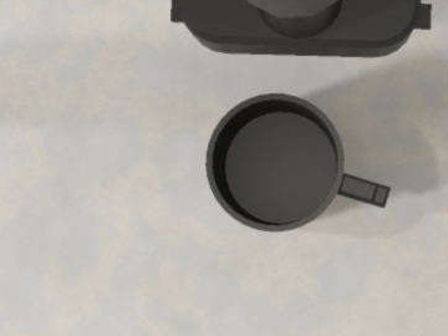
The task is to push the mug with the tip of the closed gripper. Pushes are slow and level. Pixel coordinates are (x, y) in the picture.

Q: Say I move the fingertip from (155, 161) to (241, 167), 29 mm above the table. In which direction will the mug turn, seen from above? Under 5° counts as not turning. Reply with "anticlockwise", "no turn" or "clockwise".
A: no turn
